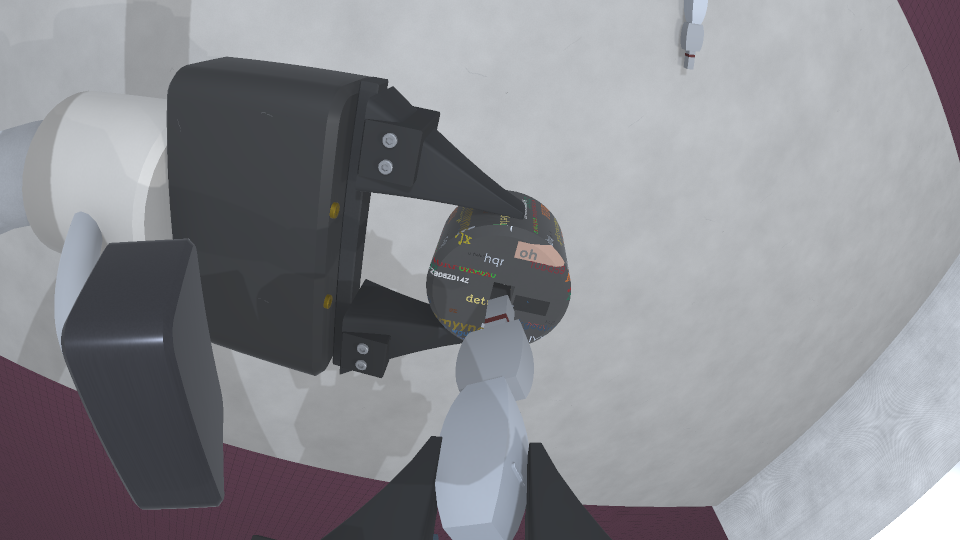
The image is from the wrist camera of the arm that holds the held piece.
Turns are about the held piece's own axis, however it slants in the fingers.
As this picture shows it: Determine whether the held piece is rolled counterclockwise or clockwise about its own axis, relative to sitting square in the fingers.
Counterclockwise
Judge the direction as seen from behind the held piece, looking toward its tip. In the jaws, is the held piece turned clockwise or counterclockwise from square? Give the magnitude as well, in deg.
Counterclockwise, 22.5°
